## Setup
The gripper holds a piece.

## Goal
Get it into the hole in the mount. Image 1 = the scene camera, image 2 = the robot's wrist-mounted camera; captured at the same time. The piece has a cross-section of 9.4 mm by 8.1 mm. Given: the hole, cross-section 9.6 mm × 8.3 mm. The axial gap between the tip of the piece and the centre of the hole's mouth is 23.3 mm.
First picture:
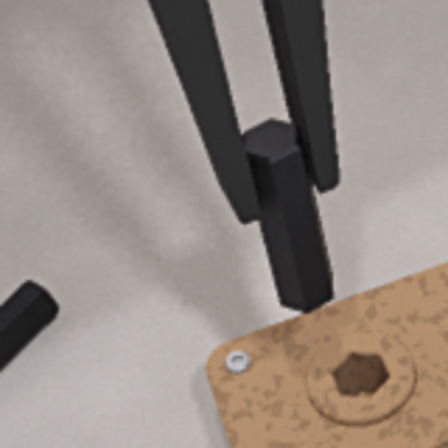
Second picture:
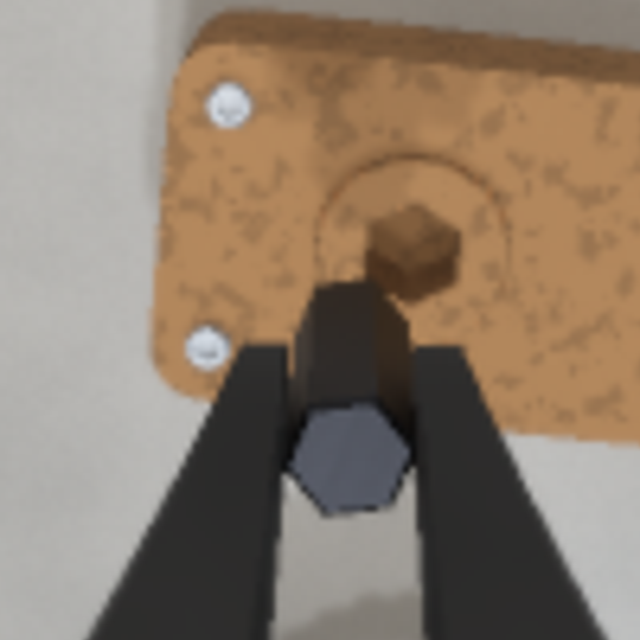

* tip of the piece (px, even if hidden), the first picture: (307, 293)
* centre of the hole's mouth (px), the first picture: (360, 373)
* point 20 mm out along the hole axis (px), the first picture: (341, 295)
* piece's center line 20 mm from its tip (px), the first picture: (285, 200)
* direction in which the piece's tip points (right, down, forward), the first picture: [0.12, 0.73, 0.67]
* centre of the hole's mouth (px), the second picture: (412, 255)
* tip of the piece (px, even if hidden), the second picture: (351, 328)
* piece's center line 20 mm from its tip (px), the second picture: (350, 403)
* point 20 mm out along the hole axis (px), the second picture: (412, 322)
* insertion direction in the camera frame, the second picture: [0.01, -0.32, 0.95]
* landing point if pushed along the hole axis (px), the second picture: (358, 250)
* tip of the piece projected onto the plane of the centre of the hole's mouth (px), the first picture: (331, 384)
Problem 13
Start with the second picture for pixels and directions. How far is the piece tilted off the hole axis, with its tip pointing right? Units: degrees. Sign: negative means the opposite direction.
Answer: -1
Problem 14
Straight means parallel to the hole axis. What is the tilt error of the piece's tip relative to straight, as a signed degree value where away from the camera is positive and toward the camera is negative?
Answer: +2°
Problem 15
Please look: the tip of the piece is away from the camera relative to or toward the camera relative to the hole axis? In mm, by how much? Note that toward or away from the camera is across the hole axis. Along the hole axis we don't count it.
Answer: toward, 0.3 mm
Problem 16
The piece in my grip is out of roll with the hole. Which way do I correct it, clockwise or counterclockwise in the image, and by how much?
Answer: Counterclockwise, by 16°.
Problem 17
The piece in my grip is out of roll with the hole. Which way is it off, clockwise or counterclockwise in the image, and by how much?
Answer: Clockwise, by 16°.
